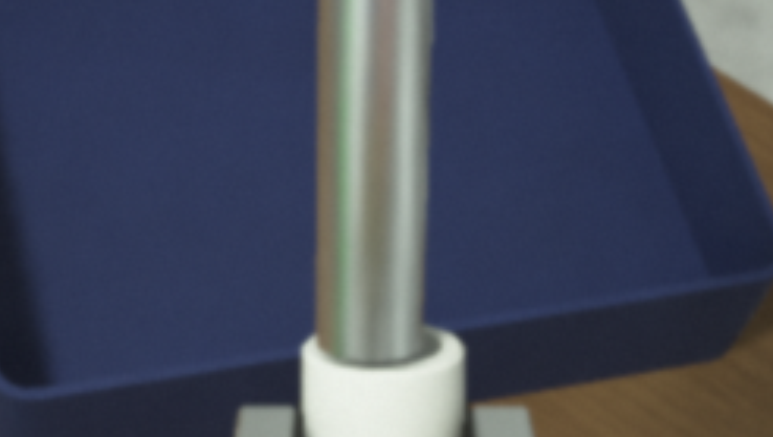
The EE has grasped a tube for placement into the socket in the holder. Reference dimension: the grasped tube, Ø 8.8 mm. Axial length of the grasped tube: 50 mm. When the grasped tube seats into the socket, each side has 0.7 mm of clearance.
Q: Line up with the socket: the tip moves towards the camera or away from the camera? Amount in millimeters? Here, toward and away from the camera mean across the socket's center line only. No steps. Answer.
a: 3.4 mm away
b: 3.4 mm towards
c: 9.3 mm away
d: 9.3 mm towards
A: a
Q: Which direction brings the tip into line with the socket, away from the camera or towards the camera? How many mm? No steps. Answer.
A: away, 3.4 mm
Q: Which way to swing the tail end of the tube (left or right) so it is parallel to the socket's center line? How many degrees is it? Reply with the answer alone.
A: left, 1.2°
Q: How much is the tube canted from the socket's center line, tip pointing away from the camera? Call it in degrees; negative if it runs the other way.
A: -1.4
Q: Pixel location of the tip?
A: (369, 344)
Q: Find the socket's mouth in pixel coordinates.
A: (383, 345)
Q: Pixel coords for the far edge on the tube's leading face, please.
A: (369, 328)
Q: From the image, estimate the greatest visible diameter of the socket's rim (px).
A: 119 px
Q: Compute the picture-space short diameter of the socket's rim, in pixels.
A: 39 px
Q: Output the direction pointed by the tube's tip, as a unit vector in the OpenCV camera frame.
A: [-0.02, 0.93, 0.36]
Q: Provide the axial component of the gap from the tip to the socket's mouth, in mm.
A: 1.3 mm
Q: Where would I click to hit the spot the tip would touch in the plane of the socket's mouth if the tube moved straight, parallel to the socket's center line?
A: (369, 359)
